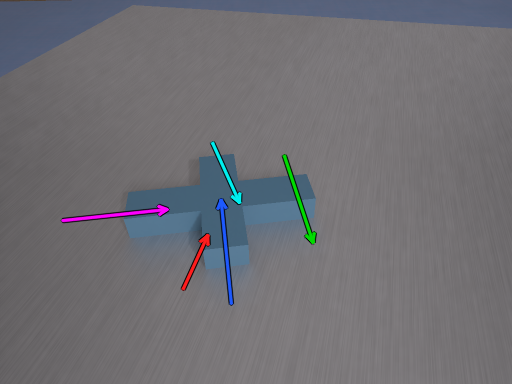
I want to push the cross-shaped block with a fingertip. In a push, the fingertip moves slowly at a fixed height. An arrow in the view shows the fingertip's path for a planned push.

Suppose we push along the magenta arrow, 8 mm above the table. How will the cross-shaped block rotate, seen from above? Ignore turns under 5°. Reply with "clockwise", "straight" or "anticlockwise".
straight
